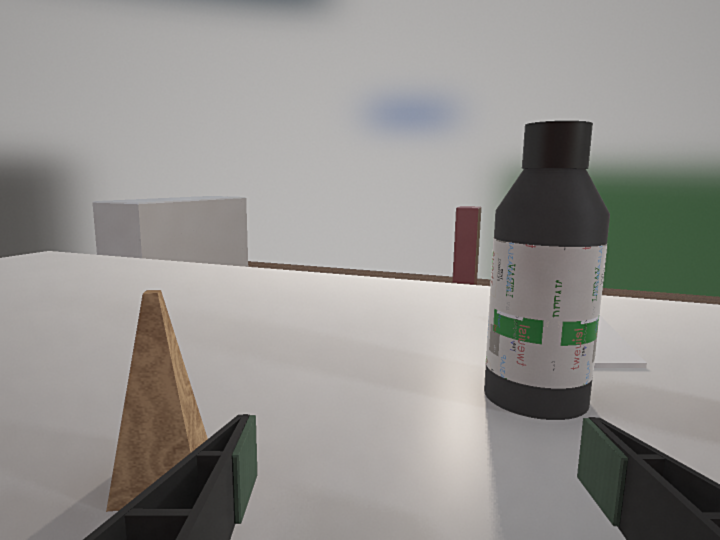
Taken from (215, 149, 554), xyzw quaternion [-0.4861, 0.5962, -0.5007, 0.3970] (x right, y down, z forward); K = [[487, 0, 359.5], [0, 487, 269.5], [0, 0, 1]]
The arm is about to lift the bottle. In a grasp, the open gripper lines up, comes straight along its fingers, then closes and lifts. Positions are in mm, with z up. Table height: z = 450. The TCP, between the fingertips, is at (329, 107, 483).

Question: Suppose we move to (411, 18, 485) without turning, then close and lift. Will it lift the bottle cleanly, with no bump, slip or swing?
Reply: Yes

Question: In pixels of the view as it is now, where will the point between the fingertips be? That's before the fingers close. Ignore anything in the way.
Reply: (541, 330)
